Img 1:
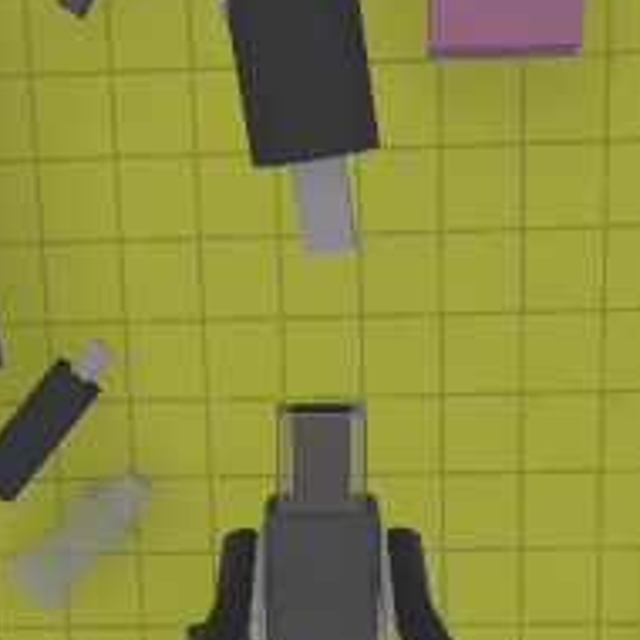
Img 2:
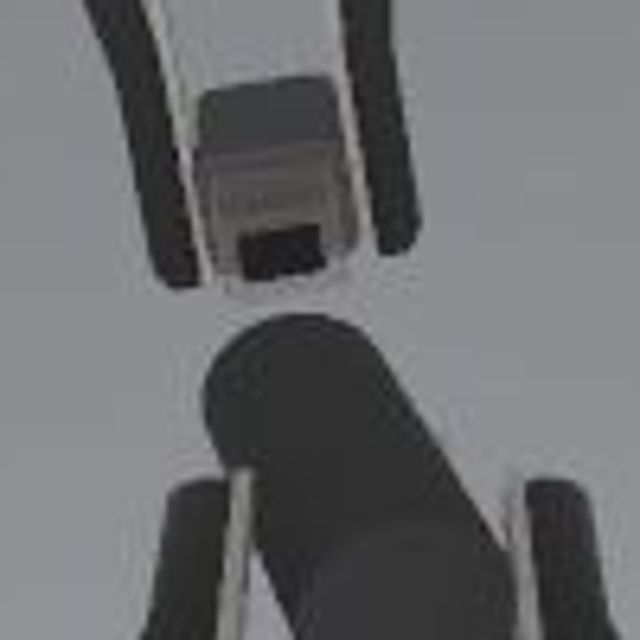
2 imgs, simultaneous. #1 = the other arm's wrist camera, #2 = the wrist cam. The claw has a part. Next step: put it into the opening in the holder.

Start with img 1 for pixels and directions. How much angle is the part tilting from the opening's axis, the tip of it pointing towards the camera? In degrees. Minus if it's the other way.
-1
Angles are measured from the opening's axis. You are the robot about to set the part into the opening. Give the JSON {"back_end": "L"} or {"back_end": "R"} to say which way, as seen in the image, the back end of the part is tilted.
{"back_end": "L"}
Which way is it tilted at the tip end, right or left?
right
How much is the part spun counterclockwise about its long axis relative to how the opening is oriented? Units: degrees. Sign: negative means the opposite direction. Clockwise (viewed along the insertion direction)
-9
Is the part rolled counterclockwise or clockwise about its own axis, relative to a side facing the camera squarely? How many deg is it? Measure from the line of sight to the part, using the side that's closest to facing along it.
Hard to tell from this view: probably between 20° clockwise and 10° counterclockwise. I'd look again from closer, or from another side.
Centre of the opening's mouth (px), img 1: (320, 409)
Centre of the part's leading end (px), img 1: (331, 250)
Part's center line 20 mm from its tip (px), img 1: (299, 51)
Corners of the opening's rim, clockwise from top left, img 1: (292, 405), (349, 405), (350, 412), (291, 413)
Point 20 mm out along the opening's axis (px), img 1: (318, 219)
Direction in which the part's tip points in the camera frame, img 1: [0.16, 0.93, 0.33]
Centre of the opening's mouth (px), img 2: (280, 253)
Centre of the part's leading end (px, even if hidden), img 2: (273, 351)
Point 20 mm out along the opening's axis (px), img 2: (288, 348)
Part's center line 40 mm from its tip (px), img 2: (387, 573)
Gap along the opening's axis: 16.7 mm
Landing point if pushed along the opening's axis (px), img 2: (268, 272)
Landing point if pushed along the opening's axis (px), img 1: (332, 406)
